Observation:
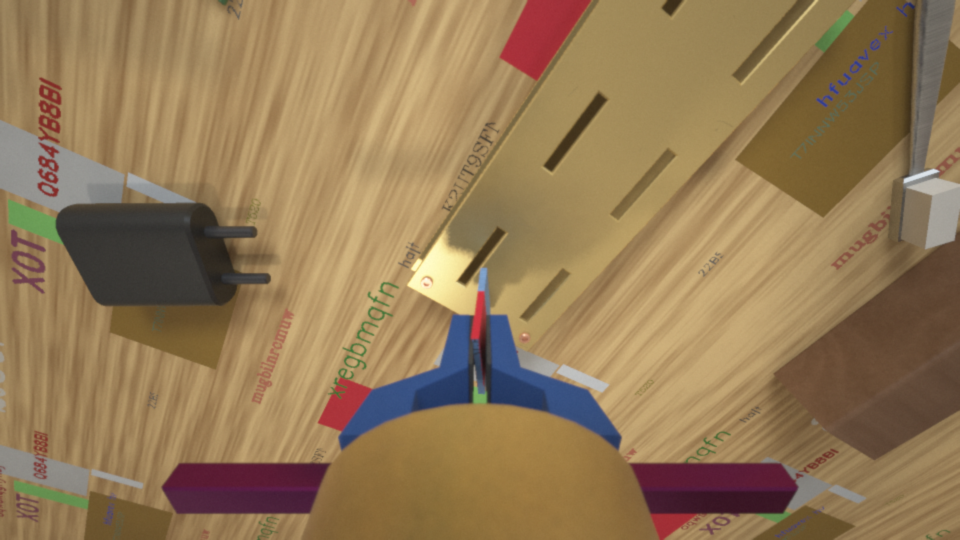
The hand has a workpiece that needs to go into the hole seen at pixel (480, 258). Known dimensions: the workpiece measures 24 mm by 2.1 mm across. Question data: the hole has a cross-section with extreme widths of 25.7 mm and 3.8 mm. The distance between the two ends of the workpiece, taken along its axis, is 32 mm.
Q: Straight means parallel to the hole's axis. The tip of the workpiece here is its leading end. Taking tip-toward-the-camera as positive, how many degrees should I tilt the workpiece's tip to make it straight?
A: -8 degrees
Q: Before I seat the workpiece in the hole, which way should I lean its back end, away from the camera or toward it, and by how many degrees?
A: Toward the camera, by 8 degrees.
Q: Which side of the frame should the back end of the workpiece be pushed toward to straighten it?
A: Right
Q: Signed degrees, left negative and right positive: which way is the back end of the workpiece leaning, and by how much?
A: -5°
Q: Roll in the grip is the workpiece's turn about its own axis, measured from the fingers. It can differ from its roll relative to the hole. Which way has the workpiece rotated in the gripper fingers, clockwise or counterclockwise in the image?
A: Counterclockwise
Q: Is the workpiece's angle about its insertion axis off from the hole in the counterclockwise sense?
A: Yes.
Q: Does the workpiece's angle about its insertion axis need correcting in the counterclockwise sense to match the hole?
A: No.
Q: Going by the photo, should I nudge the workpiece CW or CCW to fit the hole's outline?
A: Nudge it 38° CW.
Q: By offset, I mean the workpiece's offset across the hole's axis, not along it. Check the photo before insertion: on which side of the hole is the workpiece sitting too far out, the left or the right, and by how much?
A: The right, 1.7 mm
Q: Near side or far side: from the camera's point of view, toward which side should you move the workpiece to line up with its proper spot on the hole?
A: Near side
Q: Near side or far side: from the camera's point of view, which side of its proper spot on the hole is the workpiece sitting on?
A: Far side
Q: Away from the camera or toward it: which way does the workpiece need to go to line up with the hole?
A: toward
